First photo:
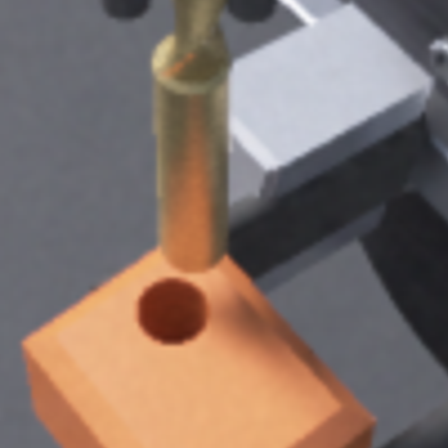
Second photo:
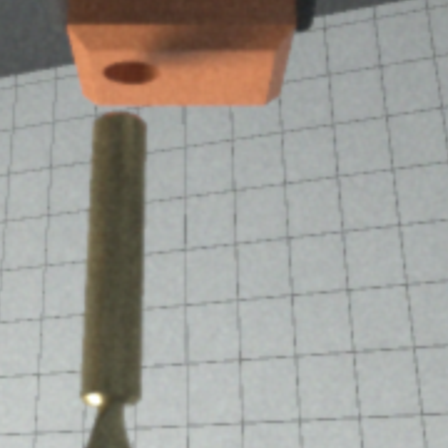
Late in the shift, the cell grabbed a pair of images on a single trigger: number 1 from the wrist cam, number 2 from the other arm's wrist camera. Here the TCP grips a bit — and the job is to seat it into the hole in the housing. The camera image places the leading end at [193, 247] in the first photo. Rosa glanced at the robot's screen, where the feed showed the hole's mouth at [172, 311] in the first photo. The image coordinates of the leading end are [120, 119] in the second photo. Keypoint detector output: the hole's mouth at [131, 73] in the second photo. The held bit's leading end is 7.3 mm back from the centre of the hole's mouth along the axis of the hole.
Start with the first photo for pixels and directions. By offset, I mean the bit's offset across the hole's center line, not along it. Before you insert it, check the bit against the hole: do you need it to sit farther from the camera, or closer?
Closer
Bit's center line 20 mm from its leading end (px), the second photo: [114, 299]

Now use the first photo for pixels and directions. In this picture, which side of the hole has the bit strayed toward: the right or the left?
It has strayed toward the right.

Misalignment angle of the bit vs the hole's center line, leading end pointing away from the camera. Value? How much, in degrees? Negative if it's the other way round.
0.0
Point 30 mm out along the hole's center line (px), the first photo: [168, 140]

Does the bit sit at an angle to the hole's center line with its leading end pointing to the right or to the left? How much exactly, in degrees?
0.0°
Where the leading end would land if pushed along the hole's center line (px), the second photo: [121, 61]
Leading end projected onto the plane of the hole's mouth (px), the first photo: [193, 284]
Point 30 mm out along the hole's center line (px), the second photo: [124, 331]
